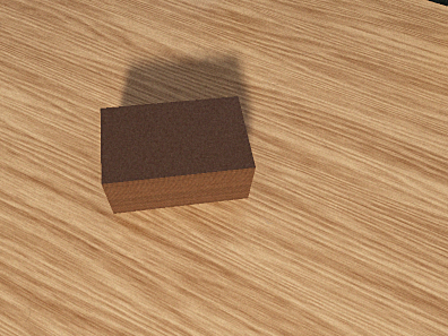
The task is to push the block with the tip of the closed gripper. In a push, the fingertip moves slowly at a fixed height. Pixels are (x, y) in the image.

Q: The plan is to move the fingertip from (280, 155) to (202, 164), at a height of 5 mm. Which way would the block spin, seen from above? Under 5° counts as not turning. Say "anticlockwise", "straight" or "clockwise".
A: straight

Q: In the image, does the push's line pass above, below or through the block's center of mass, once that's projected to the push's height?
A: Through it

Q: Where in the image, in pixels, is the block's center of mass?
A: (176, 154)

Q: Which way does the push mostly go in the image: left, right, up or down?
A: left
